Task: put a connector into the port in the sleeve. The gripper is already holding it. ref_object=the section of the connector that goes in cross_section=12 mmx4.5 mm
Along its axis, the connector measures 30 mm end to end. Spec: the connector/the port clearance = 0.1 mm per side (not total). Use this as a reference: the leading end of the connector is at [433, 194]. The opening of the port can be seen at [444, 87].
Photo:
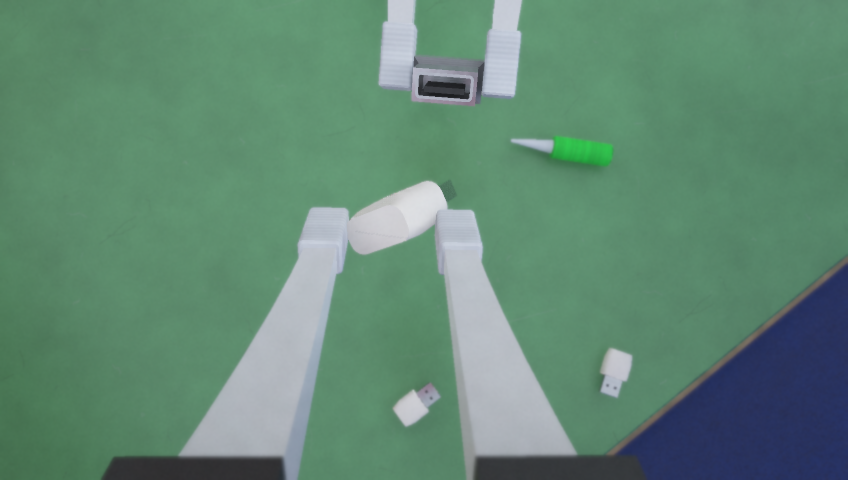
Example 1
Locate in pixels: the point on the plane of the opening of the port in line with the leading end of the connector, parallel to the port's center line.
[434, 192]
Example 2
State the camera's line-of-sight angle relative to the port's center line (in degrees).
7°
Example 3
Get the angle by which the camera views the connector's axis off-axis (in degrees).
28°
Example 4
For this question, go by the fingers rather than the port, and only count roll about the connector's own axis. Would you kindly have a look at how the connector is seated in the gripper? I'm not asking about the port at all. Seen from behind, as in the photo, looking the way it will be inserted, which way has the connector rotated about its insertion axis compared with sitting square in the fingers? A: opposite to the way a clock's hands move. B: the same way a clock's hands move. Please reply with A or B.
A
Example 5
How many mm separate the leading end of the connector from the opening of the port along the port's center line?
Can't tell exactly from nearly end-on: probably 0 to 10 mm. A side view would help.
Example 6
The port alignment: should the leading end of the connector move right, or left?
Right
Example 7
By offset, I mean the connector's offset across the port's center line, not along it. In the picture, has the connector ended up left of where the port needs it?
Yes
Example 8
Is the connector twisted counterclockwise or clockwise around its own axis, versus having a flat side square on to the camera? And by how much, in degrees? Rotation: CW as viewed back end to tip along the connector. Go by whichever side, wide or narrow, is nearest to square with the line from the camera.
Clockwise, 10°
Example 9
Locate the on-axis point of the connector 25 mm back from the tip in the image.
[387, 223]
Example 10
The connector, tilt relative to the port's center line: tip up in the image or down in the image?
Down
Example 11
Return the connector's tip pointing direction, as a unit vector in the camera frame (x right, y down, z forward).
[0.41, -0.31, 0.86]
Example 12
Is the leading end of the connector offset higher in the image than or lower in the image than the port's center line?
Lower
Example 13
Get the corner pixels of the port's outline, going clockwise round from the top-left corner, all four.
[419, 74], [471, 78], [469, 99], [417, 95]
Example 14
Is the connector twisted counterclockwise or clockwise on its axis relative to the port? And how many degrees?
Counterclockwise, 30°
